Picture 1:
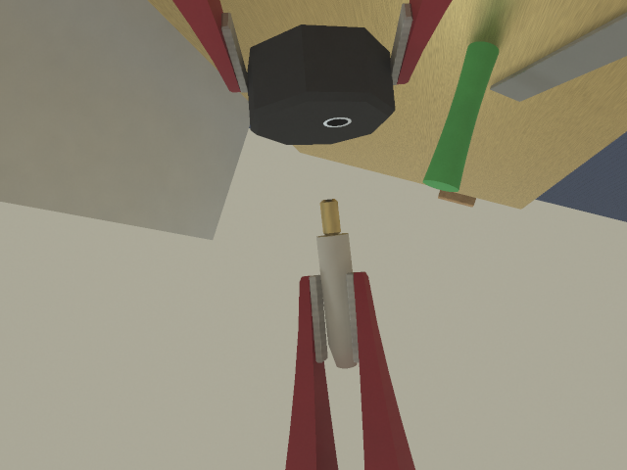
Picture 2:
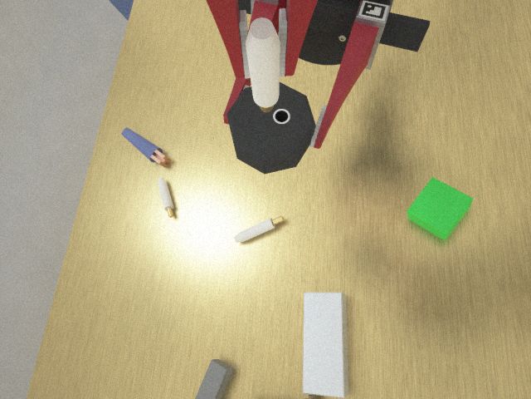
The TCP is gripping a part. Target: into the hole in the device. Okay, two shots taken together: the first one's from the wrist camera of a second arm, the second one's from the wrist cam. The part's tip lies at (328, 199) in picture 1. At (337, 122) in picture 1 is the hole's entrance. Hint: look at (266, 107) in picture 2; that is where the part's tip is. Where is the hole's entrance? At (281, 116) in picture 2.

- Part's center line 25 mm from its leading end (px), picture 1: (337, 279)
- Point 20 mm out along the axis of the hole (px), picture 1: (343, 190)
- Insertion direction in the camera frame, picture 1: [-0.08, -0.99, 0.08]
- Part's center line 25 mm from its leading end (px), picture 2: (264, 77)
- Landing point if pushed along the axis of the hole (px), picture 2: (267, 130)
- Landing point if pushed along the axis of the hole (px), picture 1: (323, 133)
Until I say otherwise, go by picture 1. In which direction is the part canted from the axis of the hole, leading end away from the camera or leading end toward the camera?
Toward
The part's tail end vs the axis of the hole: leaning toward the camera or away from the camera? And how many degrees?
Away, 8°
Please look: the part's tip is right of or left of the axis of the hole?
Left
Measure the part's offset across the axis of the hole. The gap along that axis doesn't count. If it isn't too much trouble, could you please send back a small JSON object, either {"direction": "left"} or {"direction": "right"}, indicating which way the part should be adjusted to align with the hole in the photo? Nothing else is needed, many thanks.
{"direction": "right"}
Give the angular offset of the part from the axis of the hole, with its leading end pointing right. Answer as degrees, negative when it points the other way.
-2
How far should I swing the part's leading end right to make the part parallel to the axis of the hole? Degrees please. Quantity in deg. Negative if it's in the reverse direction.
2
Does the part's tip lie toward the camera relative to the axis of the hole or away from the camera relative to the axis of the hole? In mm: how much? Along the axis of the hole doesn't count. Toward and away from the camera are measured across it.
Away, 9 mm
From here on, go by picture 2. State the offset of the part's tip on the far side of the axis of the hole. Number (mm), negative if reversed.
-8
